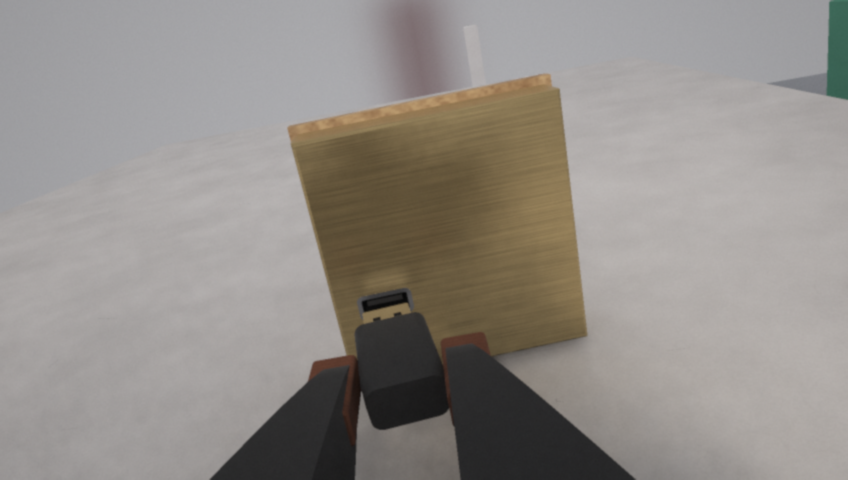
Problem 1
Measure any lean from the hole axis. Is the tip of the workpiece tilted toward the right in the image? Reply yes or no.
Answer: no
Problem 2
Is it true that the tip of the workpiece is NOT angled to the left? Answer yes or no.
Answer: no
